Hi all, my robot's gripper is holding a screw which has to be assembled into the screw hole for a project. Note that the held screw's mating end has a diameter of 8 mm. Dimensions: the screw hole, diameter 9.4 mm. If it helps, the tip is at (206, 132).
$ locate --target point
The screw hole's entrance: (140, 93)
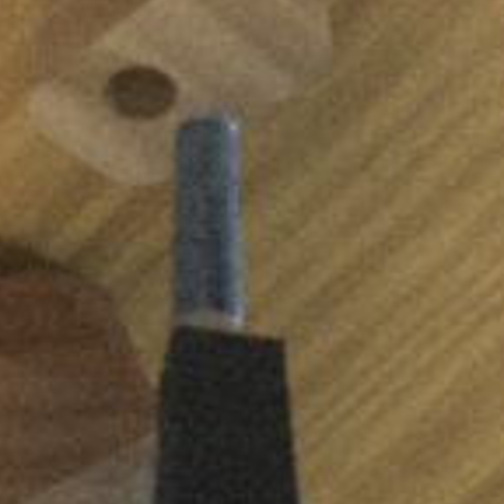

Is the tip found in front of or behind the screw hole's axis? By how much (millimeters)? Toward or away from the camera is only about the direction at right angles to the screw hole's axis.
2 mm behind

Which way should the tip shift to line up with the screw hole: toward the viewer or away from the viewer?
Toward

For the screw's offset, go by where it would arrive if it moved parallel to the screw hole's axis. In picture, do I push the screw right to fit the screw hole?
No

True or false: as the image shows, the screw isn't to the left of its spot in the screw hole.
True
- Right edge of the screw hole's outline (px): (177, 94)
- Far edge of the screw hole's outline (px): (140, 120)
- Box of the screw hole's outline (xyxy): [103, 65, 177, 120]
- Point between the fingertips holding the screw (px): (192, 434)
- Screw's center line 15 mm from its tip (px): (206, 227)
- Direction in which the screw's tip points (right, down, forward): [0.01, -0.67, 0.74]
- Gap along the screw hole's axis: 4 mm
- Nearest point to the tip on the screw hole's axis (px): (139, 118)
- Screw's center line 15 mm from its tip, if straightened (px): (207, 223)
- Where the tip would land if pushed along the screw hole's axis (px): (206, 108)
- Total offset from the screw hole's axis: 9 mm
